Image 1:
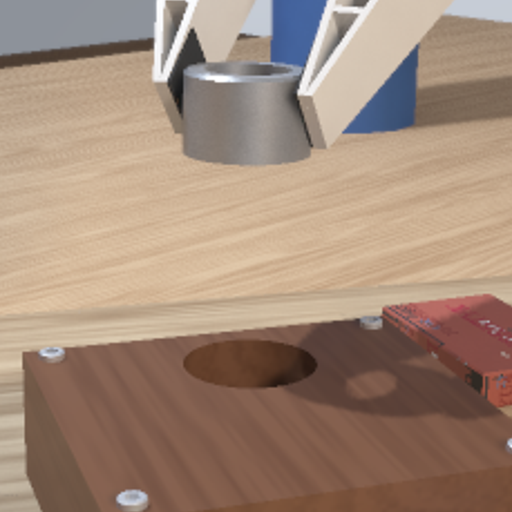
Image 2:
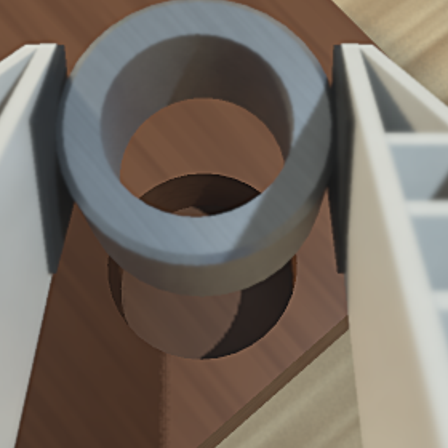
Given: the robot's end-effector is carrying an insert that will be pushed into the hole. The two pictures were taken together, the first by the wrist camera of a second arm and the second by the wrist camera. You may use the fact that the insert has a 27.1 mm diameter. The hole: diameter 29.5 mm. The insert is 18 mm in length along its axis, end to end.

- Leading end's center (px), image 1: (246, 152)
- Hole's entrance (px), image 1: (250, 362)
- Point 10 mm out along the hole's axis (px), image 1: (250, 320)
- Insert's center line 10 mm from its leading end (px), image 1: (247, 105)
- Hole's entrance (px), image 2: (202, 263)
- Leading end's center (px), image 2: (202, 175)
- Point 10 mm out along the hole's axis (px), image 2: (199, 248)
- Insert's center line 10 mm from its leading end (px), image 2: (199, 147)
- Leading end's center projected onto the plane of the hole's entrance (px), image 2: (214, 268)
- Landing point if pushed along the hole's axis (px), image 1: (243, 360)
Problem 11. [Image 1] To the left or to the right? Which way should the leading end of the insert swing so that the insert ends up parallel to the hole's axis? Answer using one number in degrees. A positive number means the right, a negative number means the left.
0
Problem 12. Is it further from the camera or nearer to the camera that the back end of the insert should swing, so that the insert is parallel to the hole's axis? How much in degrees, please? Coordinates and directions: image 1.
2 degrees nearer
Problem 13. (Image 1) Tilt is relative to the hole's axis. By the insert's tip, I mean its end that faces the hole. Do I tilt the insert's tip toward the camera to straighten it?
No.
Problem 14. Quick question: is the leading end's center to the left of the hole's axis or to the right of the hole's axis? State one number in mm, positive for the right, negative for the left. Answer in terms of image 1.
-1.5
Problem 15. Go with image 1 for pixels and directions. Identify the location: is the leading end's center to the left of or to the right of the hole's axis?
Left
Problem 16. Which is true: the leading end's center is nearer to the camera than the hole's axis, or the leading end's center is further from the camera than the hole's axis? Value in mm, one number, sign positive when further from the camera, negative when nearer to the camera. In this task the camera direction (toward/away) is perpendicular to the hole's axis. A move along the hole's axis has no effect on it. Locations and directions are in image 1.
1.5
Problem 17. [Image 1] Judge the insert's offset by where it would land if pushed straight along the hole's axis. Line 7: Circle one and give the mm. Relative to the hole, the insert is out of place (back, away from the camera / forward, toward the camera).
Back, away from the camera, 1.5 mm
